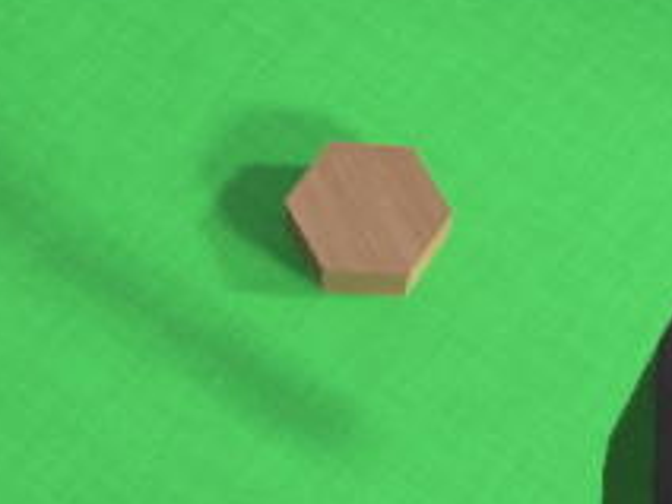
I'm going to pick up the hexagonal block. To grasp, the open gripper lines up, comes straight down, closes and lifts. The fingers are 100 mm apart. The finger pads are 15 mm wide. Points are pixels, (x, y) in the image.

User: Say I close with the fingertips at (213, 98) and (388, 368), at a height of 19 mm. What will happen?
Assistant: The fingers miss it, and close on air.
